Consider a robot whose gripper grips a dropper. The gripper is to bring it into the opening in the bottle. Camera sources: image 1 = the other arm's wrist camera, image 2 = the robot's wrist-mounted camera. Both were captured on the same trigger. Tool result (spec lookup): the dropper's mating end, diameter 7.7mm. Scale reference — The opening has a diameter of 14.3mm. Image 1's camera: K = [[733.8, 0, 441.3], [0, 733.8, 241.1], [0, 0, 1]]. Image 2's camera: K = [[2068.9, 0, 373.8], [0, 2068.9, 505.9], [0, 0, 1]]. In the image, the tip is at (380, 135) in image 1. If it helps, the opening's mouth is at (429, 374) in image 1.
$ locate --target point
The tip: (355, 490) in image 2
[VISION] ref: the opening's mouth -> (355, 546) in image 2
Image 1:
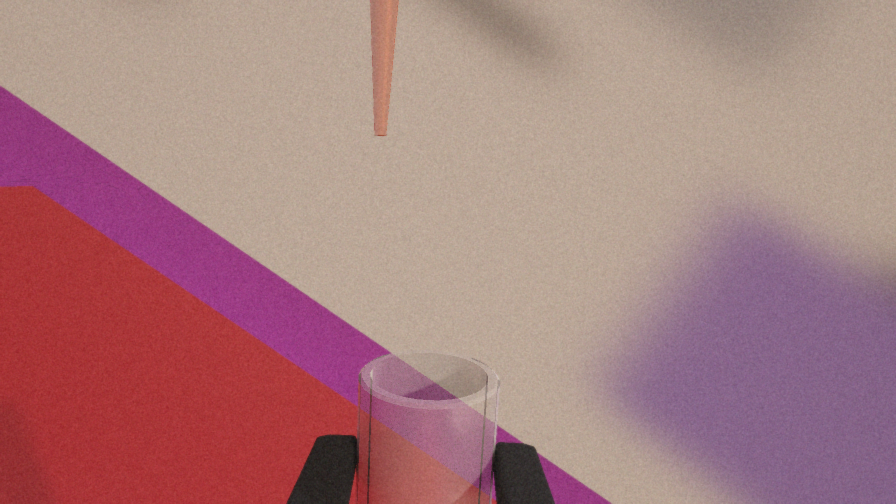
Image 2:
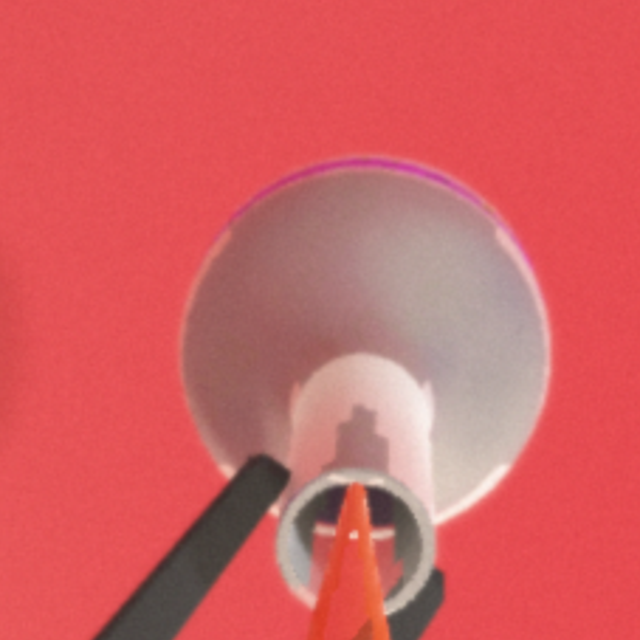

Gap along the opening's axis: 27.5 mm

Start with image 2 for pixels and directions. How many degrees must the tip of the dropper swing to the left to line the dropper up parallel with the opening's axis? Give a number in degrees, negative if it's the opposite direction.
0
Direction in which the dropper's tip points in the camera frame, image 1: [-0.05, 0.97, 0.22]
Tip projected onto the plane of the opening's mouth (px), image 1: (374, 336)
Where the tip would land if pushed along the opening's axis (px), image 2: (359, 413)
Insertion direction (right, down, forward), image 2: [0.01, -0.30, 0.95]
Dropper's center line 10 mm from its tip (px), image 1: (382, 55)
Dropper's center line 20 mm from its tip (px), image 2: (352, 561)

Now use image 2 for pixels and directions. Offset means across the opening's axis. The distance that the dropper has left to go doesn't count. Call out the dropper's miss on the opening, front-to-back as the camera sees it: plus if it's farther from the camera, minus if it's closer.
-14.5 mm

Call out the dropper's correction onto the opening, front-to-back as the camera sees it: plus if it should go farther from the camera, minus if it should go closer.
+14.5 mm
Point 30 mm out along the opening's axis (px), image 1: (441, 125)

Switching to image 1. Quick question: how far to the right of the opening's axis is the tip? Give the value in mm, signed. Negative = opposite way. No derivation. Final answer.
-7.3

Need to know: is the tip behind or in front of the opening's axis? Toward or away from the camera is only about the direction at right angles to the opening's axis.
Behind
